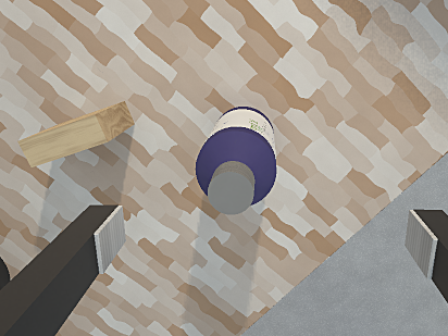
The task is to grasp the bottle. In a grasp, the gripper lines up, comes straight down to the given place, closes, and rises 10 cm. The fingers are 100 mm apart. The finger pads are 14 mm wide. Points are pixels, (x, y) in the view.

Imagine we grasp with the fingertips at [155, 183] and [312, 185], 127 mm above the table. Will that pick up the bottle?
Yes.
